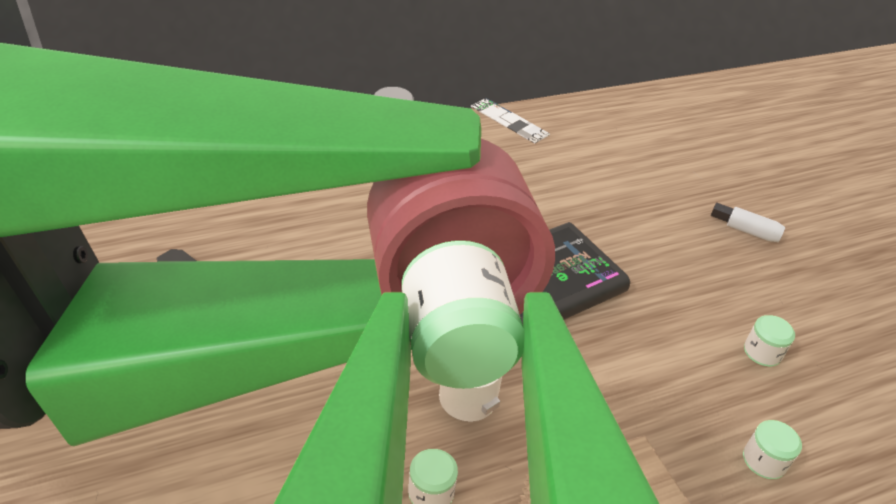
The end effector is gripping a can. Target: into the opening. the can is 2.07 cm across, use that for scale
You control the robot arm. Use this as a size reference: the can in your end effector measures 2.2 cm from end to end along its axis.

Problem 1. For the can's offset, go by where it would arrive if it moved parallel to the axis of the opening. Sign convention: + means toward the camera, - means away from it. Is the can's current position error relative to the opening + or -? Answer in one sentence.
The error is +.
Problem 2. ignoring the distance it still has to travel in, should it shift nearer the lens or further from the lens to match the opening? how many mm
further from the lens, 5.5 mm
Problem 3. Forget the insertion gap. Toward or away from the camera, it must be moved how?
Away from the camera
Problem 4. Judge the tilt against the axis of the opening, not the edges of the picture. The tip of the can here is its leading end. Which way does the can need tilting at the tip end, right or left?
Left
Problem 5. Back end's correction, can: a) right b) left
a
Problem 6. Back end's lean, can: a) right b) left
b
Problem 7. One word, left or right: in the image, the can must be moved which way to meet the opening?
right
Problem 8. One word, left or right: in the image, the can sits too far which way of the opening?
left
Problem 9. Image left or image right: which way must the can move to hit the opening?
Image right
